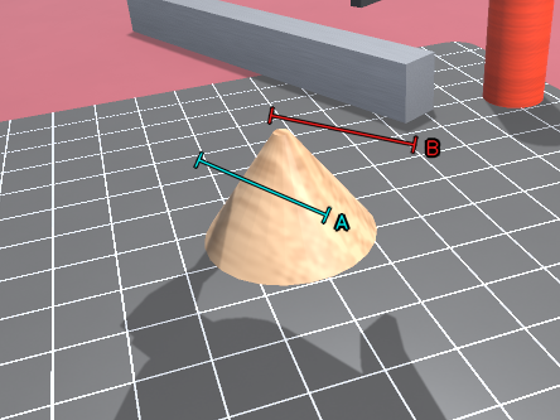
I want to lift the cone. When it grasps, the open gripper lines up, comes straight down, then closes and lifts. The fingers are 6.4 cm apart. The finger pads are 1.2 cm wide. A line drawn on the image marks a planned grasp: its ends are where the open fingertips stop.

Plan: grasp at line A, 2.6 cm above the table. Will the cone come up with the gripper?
No.
